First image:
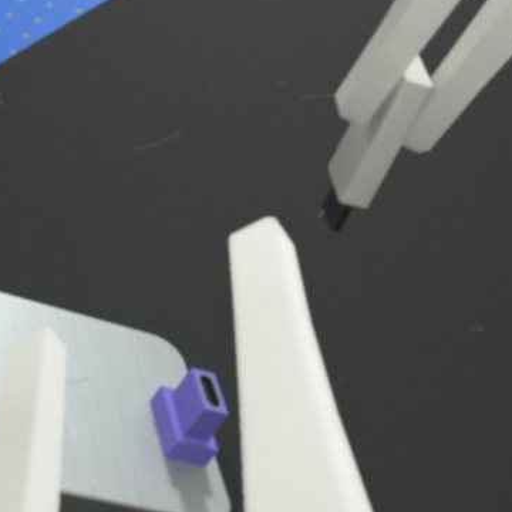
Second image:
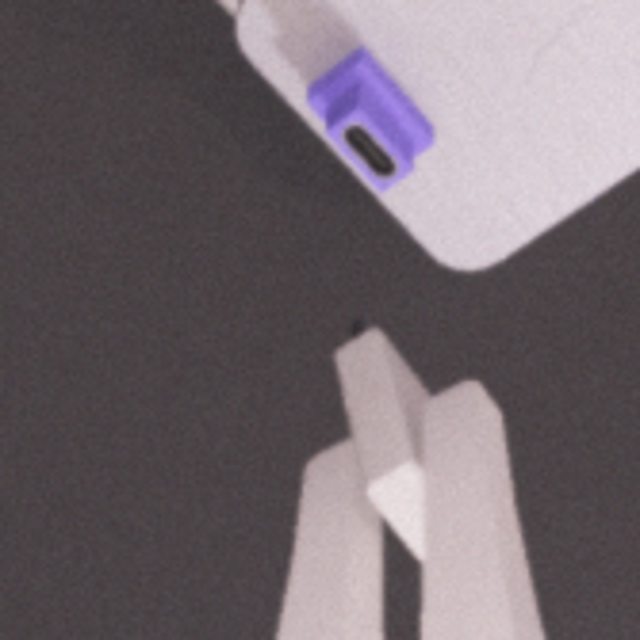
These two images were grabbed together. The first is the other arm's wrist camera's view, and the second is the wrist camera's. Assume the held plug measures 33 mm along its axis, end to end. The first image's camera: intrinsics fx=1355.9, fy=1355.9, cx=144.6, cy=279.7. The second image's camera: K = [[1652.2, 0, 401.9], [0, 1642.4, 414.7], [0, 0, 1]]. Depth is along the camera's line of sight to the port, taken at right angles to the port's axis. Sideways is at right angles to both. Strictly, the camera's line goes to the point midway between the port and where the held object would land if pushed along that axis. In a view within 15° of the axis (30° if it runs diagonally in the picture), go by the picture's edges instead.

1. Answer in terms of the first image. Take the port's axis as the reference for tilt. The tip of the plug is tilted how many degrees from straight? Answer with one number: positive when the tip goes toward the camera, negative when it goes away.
-7°
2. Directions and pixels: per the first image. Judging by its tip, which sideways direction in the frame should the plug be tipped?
Left
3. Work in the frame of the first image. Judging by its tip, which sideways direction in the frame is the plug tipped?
Right
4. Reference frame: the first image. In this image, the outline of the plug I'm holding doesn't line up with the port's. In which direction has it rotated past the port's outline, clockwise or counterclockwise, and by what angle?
Clockwise, 7°.
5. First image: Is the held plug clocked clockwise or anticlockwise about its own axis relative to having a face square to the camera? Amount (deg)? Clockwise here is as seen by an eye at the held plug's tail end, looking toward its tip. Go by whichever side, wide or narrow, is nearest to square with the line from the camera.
anticlockwise, 27°
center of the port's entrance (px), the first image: (209, 390)
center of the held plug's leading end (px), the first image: (330, 218)
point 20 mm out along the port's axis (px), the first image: (263, 320)
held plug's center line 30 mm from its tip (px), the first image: (403, 81)
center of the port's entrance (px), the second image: (370, 151)
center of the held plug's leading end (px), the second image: (376, 347)
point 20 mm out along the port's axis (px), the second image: (367, 230)
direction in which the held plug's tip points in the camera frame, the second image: [-0.13, -0.50, 0.86]
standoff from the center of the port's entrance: 45.2 mm
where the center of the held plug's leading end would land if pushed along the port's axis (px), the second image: (381, 149)
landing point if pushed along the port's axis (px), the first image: (203, 387)
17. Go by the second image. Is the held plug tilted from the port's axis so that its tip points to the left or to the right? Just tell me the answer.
left
